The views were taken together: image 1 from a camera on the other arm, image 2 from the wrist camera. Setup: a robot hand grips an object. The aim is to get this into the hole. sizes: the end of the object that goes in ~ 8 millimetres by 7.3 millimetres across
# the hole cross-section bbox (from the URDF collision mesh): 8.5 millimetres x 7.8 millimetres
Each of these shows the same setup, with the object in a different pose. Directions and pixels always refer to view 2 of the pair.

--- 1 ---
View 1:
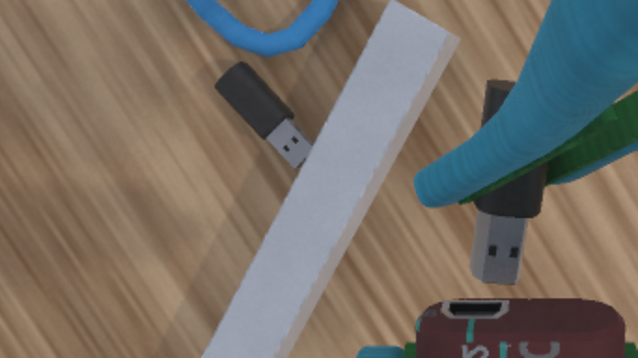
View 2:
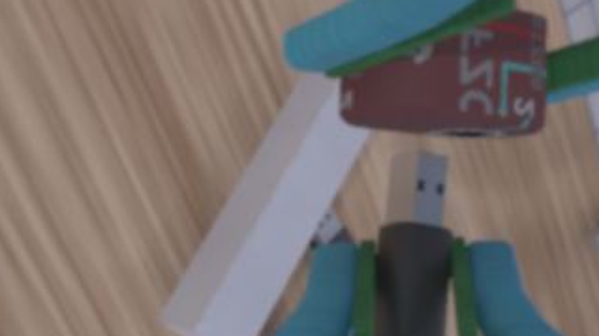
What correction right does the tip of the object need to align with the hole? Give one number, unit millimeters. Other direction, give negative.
7
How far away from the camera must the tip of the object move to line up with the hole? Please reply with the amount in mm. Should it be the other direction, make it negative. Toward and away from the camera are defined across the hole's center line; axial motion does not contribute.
-4
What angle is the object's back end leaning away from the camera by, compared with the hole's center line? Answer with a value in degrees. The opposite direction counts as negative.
-8
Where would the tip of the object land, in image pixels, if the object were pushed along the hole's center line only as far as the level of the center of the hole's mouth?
[423, 135]

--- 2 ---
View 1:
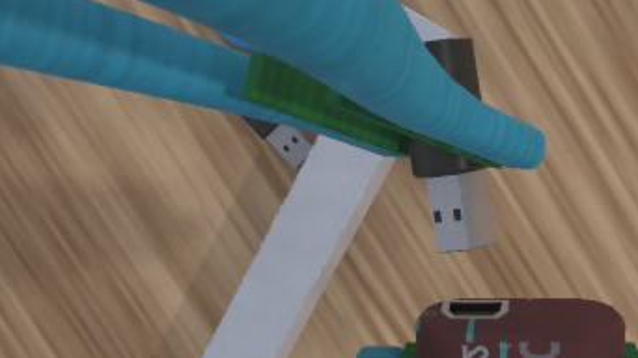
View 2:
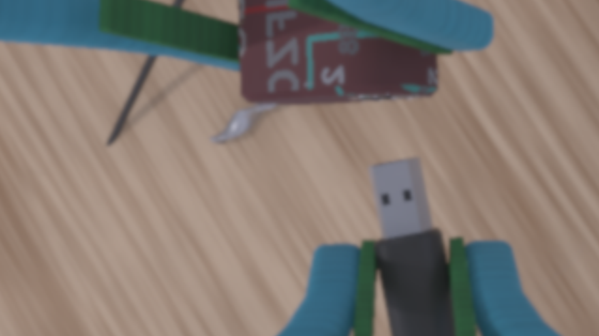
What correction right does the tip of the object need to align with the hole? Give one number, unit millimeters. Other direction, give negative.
-1
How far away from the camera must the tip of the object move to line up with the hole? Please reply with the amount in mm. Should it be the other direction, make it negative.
1
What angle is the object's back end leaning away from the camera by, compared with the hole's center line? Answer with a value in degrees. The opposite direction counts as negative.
0
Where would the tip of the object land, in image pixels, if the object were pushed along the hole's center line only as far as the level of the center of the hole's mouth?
[391, 97]

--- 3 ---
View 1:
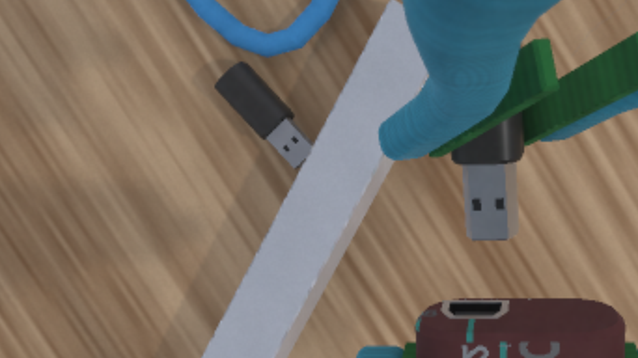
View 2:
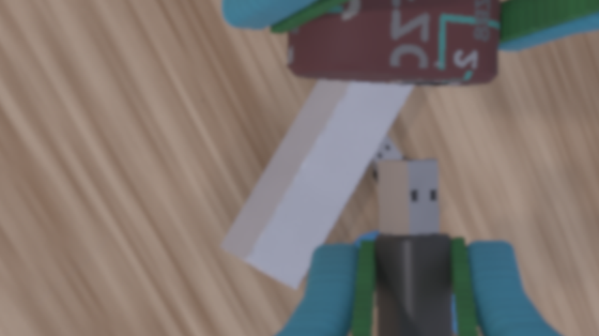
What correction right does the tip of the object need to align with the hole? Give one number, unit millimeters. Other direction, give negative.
2
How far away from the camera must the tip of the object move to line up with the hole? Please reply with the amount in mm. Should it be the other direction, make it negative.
2
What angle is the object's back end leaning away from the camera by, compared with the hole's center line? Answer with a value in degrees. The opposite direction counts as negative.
0
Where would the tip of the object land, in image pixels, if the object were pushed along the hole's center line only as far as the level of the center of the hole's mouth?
[412, 81]

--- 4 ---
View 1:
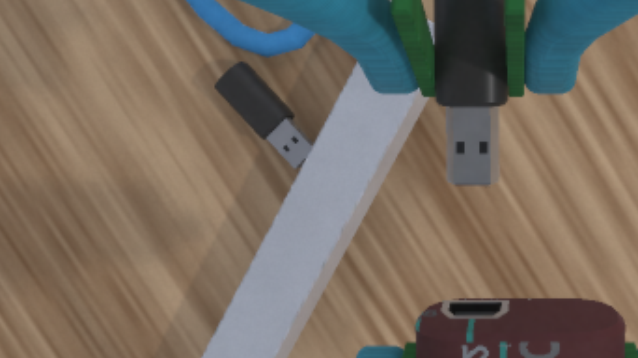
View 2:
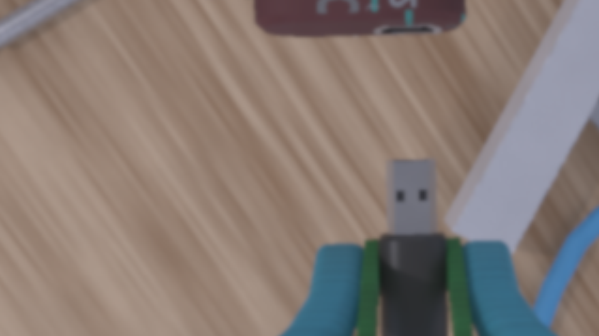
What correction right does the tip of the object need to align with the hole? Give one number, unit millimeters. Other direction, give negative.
0
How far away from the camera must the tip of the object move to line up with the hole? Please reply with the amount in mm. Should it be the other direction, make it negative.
0
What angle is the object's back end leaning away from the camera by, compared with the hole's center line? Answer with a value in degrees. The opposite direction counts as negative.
0
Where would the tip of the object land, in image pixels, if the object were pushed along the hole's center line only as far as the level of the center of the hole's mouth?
[407, 29]

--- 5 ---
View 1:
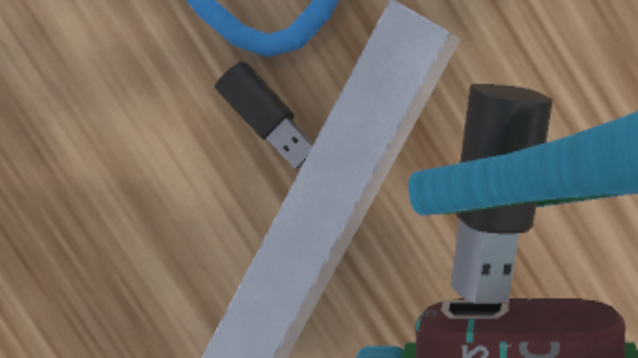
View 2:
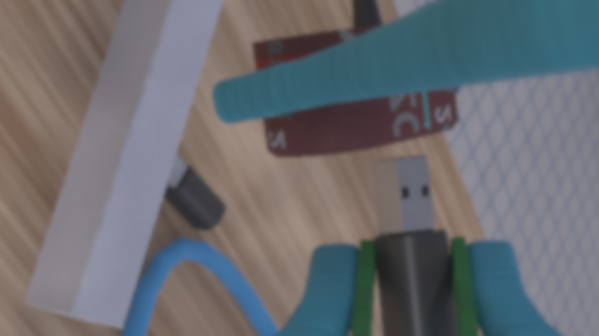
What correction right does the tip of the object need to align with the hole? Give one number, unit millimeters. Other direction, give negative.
-3
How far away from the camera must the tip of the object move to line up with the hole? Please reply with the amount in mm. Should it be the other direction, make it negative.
4
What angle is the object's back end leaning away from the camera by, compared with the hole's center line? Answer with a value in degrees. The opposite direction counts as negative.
-10
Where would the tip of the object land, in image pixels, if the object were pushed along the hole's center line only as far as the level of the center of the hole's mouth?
[398, 136]
